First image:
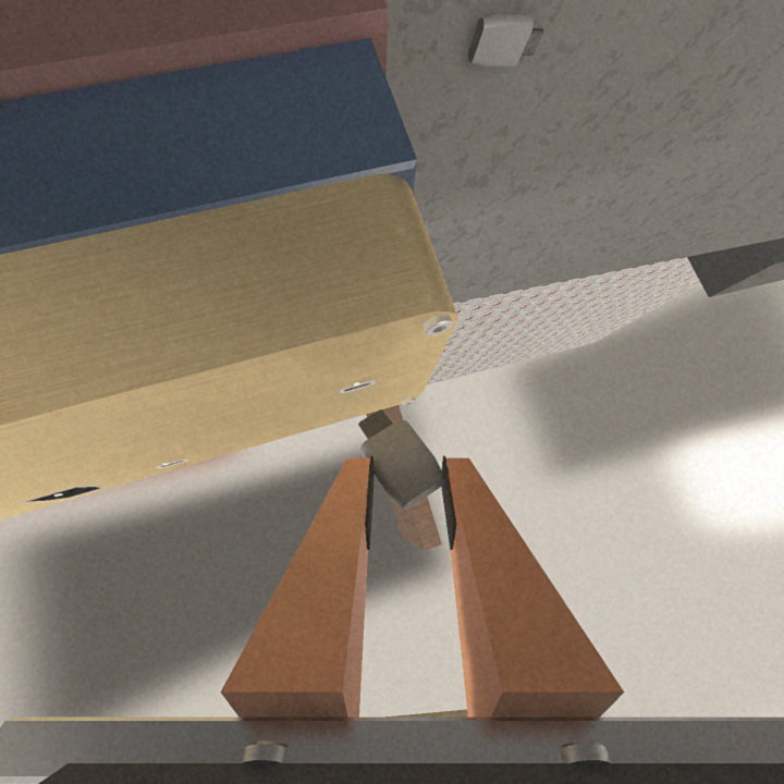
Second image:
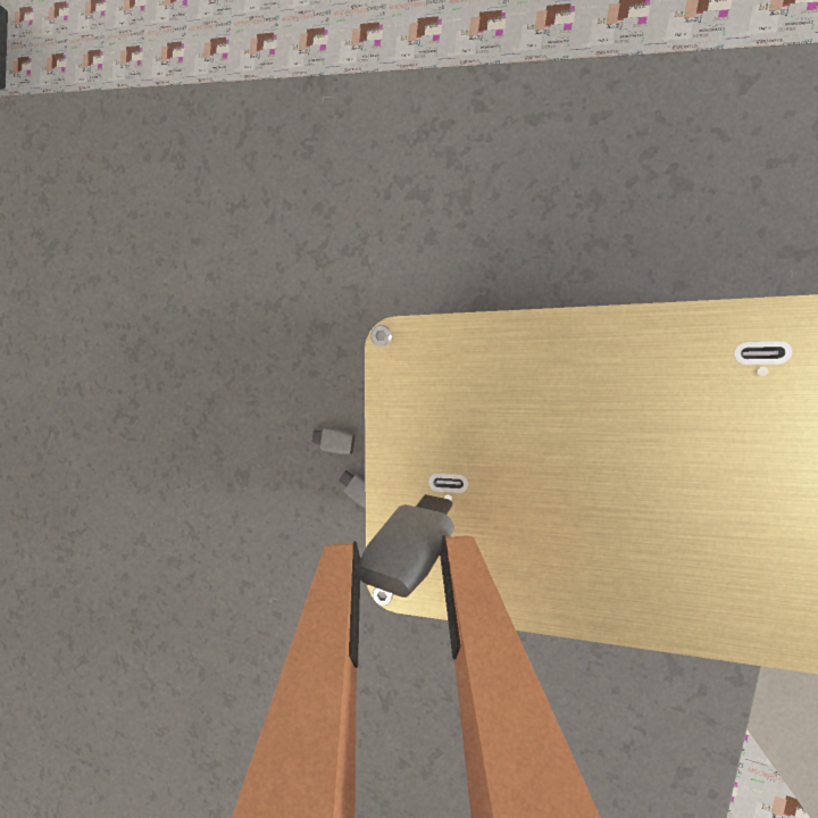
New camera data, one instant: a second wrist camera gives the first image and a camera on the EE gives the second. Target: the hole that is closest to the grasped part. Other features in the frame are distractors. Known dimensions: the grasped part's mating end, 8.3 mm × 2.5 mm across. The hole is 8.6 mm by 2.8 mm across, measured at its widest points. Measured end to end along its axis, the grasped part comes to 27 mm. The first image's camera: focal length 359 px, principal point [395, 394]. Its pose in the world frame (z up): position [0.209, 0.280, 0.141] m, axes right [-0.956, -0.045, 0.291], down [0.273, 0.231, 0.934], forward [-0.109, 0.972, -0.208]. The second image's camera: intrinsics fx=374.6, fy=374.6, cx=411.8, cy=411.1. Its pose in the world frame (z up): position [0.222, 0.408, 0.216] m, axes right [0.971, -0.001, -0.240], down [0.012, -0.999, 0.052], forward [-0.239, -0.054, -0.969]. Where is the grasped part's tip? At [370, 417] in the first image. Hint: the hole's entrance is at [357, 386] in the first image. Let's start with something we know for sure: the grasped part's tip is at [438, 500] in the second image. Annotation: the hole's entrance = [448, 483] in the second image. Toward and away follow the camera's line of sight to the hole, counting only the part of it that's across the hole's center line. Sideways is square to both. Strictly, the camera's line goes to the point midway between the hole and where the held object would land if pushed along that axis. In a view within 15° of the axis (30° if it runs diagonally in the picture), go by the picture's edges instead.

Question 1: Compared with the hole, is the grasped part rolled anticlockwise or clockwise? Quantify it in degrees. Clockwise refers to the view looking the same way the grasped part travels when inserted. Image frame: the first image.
0°
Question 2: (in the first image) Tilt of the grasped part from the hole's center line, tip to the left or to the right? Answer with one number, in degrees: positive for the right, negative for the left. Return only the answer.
-16
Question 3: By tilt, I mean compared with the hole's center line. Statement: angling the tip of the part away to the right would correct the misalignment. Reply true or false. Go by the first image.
true
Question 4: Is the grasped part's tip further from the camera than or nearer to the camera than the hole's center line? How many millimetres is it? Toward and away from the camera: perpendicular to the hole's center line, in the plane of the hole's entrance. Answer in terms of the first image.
Nearer, 1.9 mm
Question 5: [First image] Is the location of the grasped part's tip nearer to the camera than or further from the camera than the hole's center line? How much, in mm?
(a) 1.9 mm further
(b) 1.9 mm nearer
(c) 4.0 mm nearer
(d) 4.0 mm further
b
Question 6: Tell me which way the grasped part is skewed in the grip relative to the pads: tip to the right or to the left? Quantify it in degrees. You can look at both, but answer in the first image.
Left, 32°
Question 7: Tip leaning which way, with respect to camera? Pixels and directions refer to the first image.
Away from the camera.
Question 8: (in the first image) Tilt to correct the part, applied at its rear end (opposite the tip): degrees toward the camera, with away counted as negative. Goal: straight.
-22°
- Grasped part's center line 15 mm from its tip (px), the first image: [399, 457]
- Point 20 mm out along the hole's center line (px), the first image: [376, 452]
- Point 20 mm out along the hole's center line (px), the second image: [435, 504]
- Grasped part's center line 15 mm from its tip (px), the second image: [409, 540]
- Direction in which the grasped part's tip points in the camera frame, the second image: [0.47, -0.42, 0.78]
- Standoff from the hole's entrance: 10.0 mm
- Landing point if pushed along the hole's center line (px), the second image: [444, 489]
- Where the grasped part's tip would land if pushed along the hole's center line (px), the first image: [360, 384]
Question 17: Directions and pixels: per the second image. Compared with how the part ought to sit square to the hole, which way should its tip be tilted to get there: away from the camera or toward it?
Away from the camera
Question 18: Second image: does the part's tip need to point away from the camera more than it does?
yes
